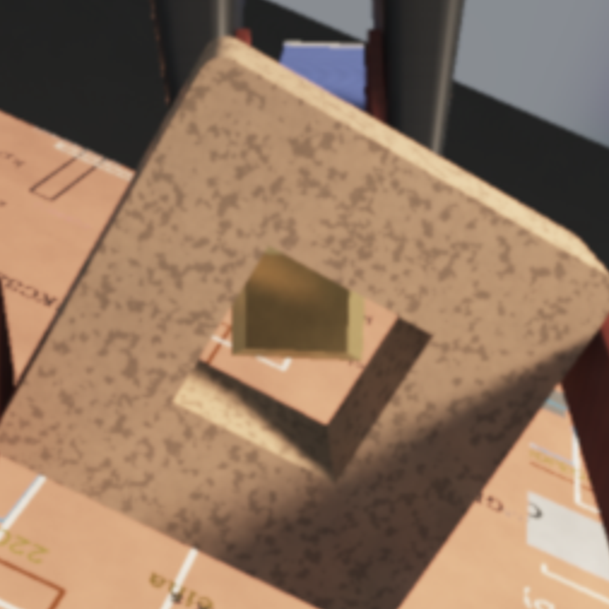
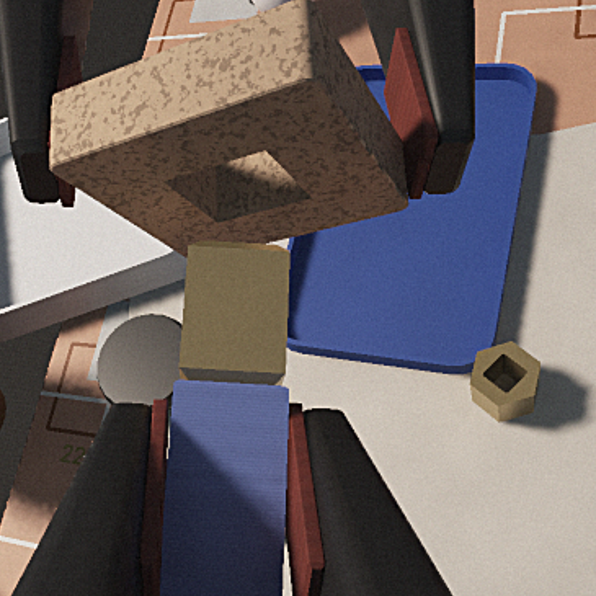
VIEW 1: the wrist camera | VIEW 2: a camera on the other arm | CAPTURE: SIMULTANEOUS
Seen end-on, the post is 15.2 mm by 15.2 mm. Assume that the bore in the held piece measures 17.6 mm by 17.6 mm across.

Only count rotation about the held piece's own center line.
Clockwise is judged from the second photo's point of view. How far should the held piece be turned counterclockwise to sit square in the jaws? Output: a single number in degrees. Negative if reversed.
-29

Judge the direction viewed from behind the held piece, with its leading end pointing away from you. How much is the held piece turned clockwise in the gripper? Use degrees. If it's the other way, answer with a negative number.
+29

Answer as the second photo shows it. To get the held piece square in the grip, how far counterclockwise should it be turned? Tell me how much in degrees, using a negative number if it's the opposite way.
-29
